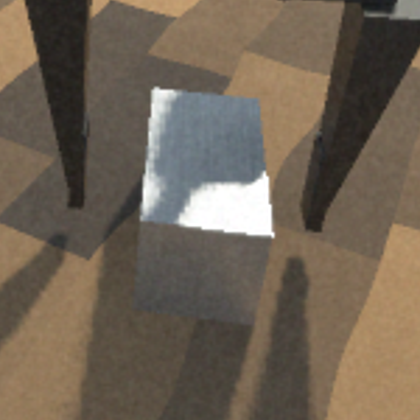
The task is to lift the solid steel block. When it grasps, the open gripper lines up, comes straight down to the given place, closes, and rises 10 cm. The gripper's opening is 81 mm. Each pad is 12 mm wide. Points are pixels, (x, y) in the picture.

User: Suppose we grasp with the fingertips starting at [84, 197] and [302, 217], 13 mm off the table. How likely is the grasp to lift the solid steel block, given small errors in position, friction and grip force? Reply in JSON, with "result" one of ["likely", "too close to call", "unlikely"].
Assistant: {"result": "likely"}
